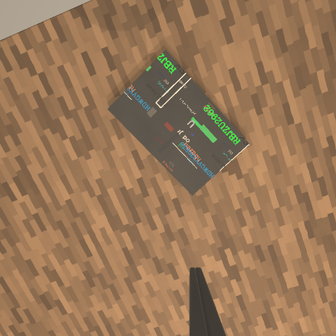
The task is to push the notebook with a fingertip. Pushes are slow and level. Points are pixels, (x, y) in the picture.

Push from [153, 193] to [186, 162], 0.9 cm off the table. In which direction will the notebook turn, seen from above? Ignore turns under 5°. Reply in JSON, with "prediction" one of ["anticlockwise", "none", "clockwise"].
{"prediction": "anticlockwise"}
